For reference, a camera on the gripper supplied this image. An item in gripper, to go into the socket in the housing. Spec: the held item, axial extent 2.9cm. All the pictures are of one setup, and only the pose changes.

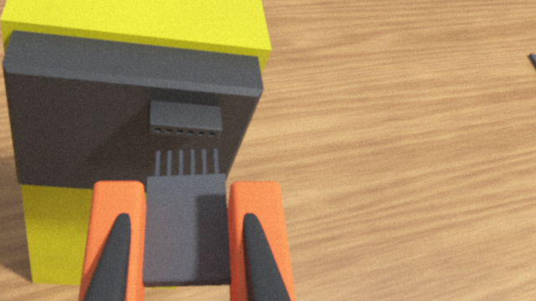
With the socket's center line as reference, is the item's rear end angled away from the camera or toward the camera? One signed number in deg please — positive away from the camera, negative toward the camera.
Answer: +3
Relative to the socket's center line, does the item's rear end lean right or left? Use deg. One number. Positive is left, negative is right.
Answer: +1

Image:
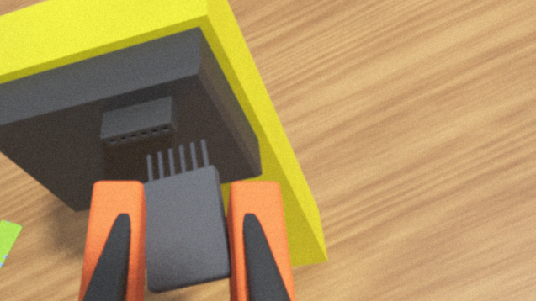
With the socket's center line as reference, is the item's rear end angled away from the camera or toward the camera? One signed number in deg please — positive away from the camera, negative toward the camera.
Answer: +4
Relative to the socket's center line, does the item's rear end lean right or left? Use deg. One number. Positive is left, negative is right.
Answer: -7

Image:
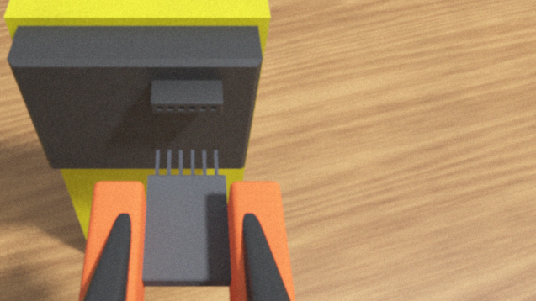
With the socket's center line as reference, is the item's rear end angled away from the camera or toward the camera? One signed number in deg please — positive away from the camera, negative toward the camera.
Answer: 0
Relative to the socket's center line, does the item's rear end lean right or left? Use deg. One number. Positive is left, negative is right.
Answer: 0

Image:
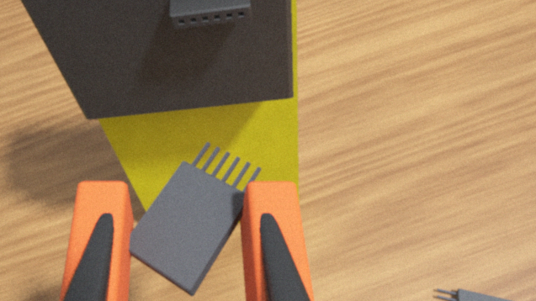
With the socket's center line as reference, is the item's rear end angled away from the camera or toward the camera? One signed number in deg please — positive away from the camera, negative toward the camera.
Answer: +5
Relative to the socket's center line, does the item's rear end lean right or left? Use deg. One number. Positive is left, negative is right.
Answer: +34

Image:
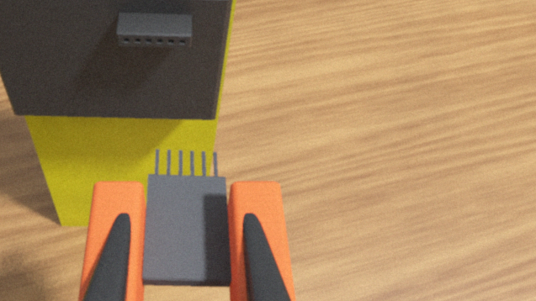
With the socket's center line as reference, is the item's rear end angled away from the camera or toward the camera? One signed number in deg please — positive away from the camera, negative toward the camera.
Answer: -1
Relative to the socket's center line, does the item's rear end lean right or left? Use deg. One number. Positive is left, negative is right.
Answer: 0

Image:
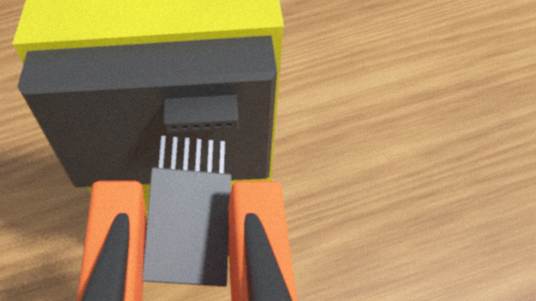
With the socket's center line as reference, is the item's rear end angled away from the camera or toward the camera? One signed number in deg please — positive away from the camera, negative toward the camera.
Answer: +20
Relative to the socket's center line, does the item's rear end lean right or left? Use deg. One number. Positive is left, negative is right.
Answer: +4

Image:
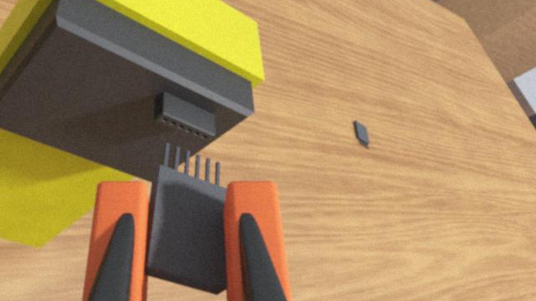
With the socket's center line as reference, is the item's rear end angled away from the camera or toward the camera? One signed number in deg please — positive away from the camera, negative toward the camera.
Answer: -3
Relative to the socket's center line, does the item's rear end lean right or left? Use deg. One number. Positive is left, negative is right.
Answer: +4
